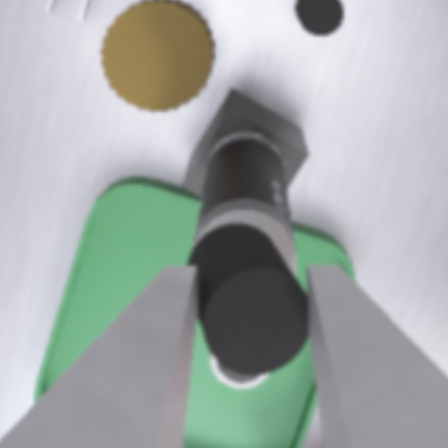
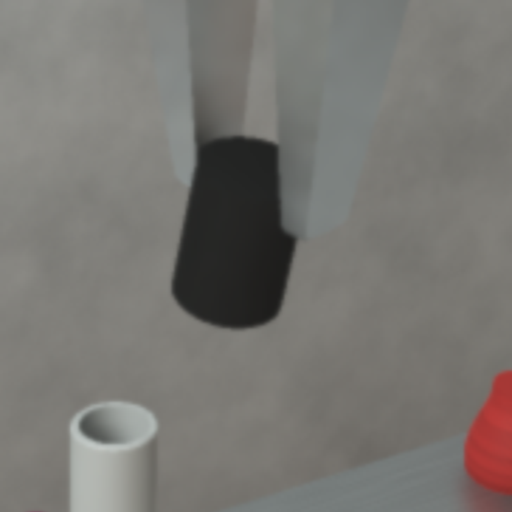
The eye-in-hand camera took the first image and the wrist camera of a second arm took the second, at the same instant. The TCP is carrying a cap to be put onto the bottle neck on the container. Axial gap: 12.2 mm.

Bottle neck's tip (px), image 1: (242, 358)
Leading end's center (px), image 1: (233, 268)
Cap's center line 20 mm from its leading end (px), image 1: (254, 313)
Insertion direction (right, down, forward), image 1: [-0.01, -0.13, 0.99]
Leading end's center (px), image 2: (226, 295)
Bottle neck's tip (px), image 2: (114, 424)
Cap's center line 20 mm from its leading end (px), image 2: (249, 186)
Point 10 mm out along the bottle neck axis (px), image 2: (115, 364)
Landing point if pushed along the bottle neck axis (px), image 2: (224, 365)
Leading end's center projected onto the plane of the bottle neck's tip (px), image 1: (234, 244)
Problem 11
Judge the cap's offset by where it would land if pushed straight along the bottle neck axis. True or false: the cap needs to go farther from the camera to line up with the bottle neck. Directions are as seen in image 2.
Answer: False
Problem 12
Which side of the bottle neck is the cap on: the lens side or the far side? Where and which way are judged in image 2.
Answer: the far side
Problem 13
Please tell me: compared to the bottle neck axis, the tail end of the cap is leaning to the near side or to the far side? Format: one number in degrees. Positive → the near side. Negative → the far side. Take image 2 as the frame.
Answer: 7
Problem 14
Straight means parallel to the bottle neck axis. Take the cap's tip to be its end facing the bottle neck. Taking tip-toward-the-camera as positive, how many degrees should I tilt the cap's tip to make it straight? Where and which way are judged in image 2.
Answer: 7 degrees
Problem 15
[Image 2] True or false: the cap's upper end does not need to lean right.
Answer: true
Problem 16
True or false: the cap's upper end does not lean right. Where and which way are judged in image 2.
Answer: false
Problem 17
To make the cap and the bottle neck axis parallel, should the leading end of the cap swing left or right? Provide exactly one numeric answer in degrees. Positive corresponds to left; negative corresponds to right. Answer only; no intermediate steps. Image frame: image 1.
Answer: -11
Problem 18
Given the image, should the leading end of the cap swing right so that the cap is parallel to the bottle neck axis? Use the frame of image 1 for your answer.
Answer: Yes
